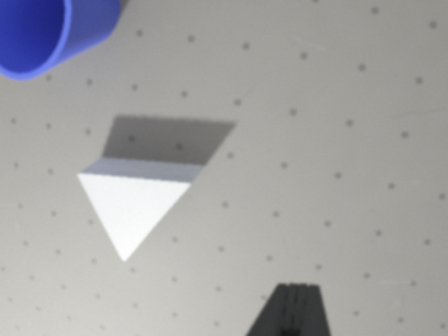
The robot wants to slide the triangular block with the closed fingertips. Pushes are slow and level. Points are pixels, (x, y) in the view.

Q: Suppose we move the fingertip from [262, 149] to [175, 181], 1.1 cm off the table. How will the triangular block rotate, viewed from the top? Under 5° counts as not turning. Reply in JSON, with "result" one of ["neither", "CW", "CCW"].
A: {"result": "neither"}
